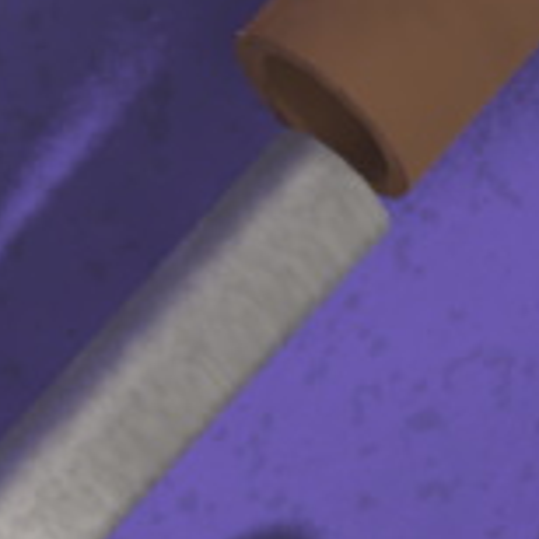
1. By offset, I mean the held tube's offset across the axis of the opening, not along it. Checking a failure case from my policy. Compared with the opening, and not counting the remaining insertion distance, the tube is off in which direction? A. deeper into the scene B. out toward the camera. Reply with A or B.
A
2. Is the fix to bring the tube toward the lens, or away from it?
Toward the lens, 2.2 mm.
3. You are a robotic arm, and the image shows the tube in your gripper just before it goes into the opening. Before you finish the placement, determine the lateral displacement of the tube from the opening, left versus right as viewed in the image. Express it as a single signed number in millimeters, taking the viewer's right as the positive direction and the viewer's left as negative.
+3.1 mm
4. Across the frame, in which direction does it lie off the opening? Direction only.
right
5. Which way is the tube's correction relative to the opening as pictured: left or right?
Left
